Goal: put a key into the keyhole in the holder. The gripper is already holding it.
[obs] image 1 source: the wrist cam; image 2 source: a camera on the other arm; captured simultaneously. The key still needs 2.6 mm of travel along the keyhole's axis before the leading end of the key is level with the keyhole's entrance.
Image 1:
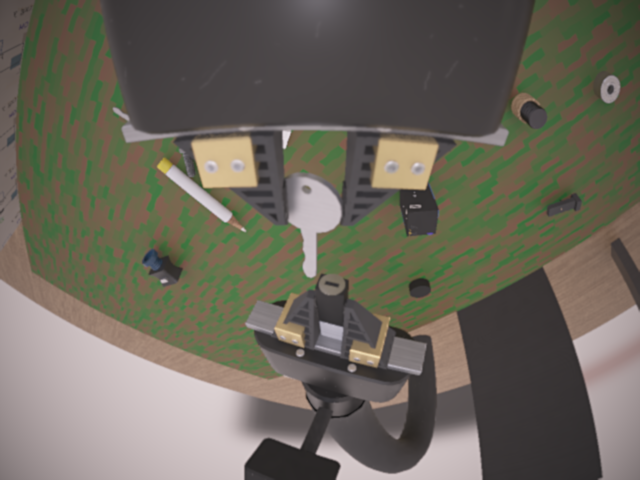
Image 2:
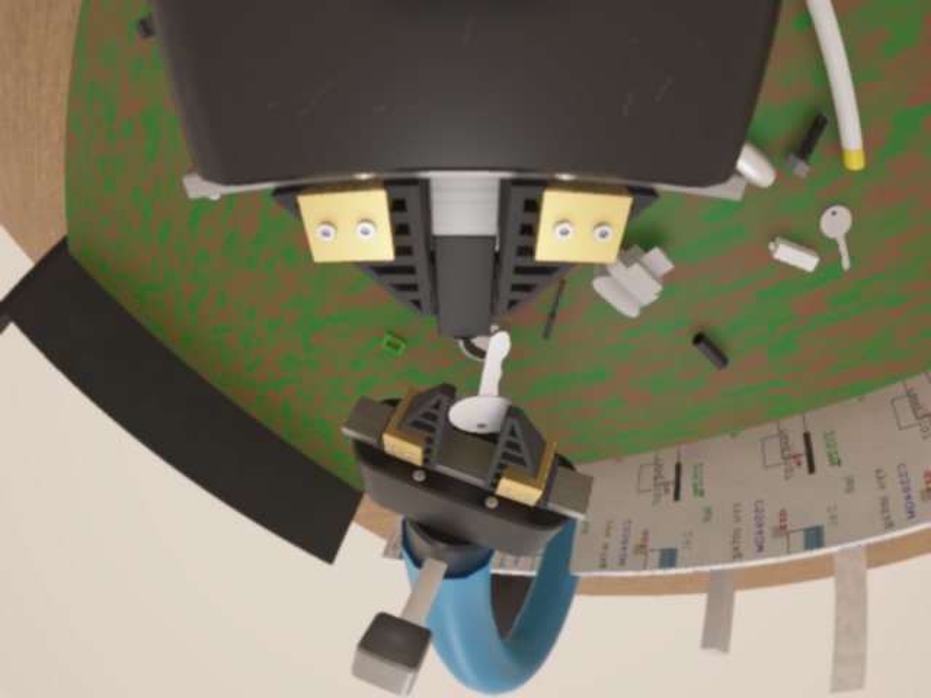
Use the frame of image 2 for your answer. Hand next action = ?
Tilt the key's rear end 5° right, pivoting on its leading end. Move the key 11.3 mm left and 0.9 mm towards the camera. Then slide it straight in.
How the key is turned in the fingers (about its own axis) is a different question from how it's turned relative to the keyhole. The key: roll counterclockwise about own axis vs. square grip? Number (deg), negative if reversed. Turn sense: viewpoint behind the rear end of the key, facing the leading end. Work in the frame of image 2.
-20
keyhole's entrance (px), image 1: [331, 284]
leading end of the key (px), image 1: [309, 275]
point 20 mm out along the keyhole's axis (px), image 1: [330, 257]
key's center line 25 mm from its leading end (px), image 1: [309, 241]
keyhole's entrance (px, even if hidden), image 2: [464, 323]
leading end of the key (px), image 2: [502, 329]
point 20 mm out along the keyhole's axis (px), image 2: [464, 366]
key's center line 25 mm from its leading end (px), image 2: [491, 379]
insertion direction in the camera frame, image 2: [0.00, -0.65, -0.76]
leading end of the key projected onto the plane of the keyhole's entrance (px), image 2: [503, 323]
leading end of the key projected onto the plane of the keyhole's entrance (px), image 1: [310, 278]
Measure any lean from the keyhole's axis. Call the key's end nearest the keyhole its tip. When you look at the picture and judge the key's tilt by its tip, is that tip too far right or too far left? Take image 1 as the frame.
The tip is too far left.
